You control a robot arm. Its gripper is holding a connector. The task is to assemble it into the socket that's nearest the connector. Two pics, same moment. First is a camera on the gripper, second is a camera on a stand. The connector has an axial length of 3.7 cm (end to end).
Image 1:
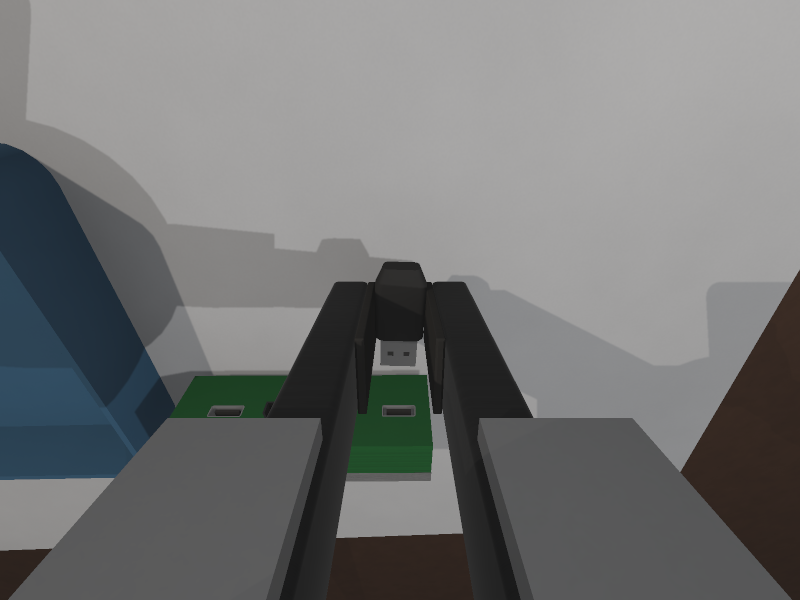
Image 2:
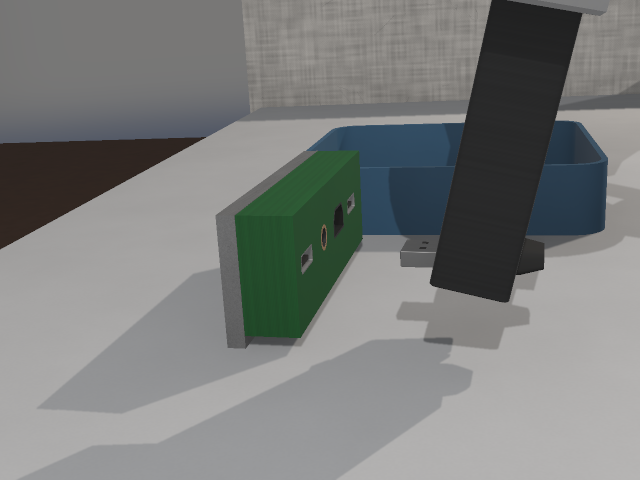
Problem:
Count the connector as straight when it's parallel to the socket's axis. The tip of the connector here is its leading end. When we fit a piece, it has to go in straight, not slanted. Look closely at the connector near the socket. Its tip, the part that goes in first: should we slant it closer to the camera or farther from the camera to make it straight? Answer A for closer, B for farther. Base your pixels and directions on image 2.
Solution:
A
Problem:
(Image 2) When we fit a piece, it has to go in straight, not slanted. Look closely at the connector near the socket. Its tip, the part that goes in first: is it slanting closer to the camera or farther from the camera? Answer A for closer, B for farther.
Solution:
B
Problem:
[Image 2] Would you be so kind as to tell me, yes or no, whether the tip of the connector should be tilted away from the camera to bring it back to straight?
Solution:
No
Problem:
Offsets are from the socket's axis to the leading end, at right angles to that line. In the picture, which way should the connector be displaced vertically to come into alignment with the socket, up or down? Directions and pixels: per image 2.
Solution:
Down
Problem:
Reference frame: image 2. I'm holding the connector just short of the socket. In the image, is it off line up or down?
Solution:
up
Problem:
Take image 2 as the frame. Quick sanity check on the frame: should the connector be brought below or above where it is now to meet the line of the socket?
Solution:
Below
